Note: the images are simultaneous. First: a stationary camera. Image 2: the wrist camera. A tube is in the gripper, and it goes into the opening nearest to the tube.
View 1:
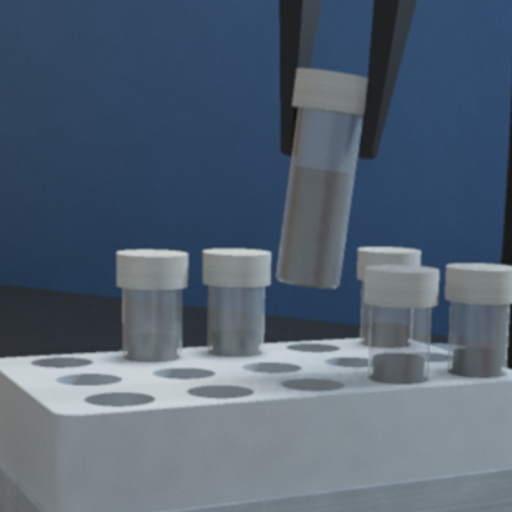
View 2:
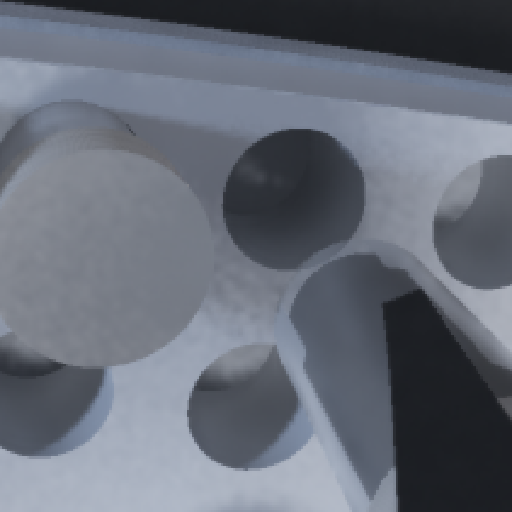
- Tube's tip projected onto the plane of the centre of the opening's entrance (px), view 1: [304, 381]
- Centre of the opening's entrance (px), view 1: [312, 384]
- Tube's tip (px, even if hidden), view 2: [358, 320]
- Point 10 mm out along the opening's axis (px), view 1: [313, 360]
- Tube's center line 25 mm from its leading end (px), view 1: [315, 221]
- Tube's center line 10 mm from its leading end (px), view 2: [374, 343]

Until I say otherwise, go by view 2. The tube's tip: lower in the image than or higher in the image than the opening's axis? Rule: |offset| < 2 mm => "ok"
Lower

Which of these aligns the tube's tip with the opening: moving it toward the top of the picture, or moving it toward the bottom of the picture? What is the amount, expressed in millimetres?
Up, 7 mm
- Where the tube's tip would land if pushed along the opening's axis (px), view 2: [288, 240]

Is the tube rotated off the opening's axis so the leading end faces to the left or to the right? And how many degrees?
Right, 6°

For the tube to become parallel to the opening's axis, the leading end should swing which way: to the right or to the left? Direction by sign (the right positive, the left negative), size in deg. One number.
-6
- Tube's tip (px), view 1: [307, 283]
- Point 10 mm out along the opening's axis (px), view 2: [311, 216]
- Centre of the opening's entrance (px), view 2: [295, 200]
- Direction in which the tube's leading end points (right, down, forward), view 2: [-0.09, -0.25, 0.96]

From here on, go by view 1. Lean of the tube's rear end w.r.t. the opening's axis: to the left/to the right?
Right

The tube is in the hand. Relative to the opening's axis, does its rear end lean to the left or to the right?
Right
